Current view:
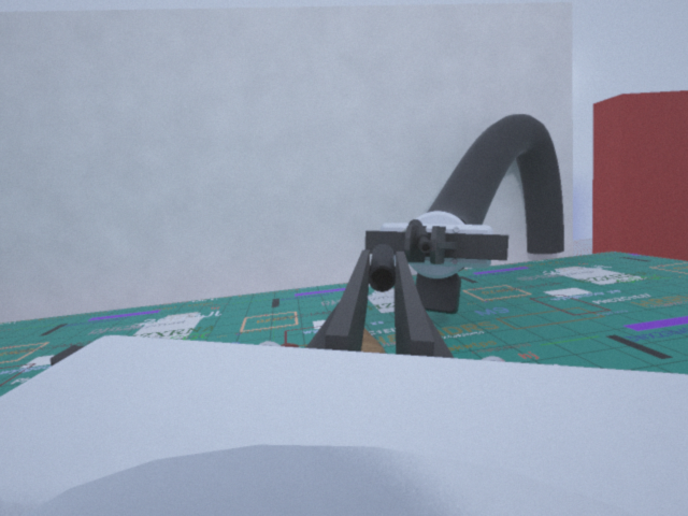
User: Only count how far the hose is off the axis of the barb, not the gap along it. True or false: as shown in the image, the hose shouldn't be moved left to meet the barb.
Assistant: True
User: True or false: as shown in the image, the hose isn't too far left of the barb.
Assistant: False
